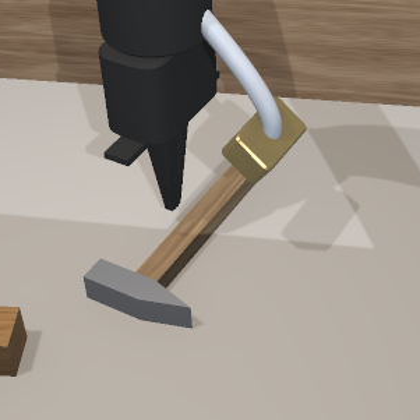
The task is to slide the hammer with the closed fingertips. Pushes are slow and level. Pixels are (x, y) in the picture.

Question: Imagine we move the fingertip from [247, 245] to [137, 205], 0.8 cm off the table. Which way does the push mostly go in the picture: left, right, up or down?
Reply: left

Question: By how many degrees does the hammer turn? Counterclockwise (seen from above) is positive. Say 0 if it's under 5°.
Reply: 42
